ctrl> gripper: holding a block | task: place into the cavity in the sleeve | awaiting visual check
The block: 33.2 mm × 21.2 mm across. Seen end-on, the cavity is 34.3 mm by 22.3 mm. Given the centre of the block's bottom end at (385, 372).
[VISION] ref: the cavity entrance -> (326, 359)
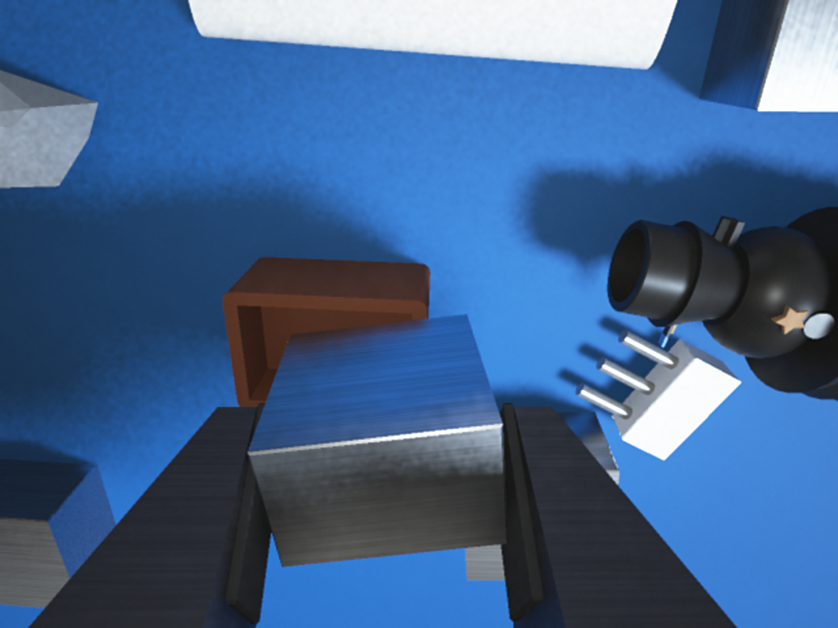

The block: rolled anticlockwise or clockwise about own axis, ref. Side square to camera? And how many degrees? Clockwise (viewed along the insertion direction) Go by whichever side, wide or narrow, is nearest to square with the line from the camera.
8° anticlockwise

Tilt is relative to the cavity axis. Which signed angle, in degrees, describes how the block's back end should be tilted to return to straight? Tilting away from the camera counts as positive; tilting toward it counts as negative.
+3°

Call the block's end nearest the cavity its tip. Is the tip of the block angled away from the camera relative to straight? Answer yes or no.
yes

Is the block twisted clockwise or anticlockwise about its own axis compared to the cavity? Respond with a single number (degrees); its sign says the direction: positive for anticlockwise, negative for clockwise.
+8

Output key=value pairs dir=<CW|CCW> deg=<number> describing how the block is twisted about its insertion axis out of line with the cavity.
dir=CCW deg=8

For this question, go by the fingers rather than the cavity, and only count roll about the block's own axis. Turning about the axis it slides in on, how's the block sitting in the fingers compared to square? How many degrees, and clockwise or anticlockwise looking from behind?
8 degrees anticlockwise

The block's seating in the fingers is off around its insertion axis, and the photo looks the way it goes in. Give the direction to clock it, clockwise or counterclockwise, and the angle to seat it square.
clockwise, 8°
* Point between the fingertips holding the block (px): (386, 424)
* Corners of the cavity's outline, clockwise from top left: (236, 305), (412, 313), (410, 409), (249, 400)
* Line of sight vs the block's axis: 31°
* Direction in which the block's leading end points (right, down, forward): [-0.02, -0.42, 0.91]
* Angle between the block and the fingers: 27°
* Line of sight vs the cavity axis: 33°
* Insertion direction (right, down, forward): [0.08, -0.44, 0.90]
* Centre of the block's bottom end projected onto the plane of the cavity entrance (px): (387, 364)
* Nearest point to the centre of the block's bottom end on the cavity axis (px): (323, 367)
